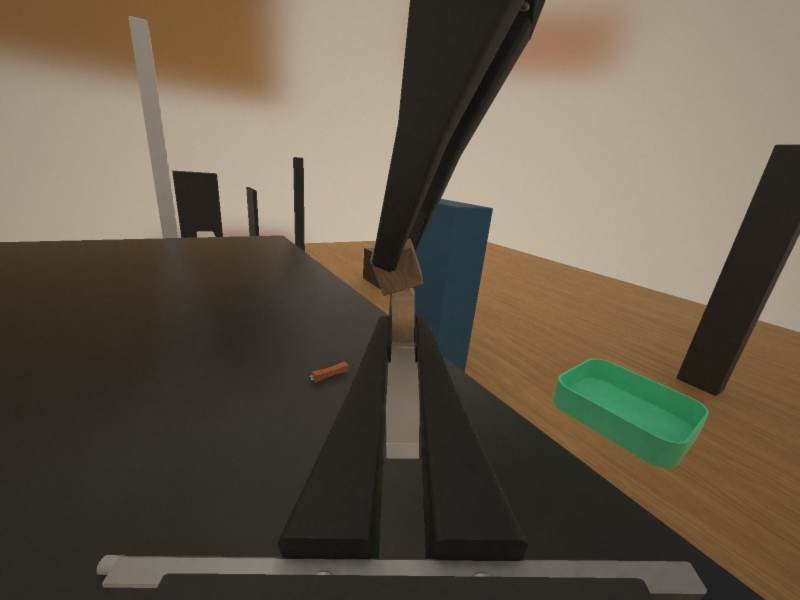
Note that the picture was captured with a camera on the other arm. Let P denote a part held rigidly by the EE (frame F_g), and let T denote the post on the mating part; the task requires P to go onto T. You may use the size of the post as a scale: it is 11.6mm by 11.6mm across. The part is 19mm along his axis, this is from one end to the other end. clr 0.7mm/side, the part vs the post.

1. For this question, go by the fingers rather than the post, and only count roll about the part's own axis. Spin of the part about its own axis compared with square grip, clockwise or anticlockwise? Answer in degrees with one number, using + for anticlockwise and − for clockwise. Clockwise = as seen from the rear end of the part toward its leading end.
15
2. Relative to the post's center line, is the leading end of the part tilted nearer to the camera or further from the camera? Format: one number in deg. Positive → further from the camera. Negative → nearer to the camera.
2
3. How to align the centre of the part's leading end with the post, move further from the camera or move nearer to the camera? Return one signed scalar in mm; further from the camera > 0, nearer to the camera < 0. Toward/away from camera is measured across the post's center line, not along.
2.0
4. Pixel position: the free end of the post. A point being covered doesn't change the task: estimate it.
(403, 288)
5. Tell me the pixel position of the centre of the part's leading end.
(403, 283)
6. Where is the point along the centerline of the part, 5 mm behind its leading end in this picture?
(400, 274)
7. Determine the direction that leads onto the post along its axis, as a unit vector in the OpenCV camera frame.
[0.00, 0.94, 0.34]
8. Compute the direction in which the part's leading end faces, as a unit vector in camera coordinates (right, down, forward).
[0.31, 0.89, 0.34]
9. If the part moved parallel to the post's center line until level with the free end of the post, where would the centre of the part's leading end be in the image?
(403, 290)
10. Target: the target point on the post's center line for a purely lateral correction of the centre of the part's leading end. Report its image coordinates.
(403, 282)
